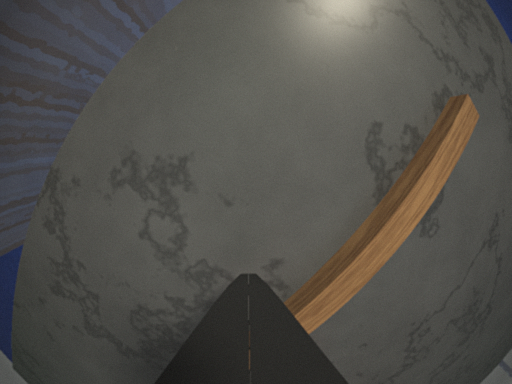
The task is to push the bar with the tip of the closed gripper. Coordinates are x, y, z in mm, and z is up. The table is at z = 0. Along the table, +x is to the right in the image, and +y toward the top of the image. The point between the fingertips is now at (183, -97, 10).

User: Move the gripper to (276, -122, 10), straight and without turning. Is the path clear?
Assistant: No

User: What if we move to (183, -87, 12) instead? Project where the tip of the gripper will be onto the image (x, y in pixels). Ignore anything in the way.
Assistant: (248, 263)
